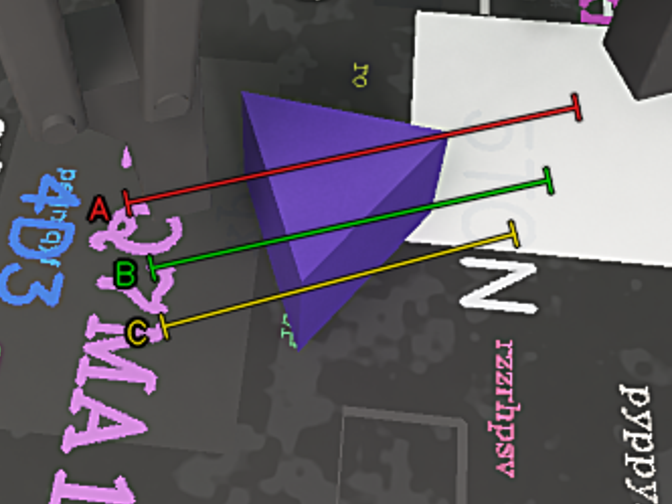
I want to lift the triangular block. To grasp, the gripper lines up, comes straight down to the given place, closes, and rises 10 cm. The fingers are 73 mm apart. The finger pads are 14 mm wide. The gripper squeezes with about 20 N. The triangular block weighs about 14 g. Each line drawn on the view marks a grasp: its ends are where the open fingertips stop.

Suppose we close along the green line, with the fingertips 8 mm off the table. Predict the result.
It's held firmly, and lifts cleanly.
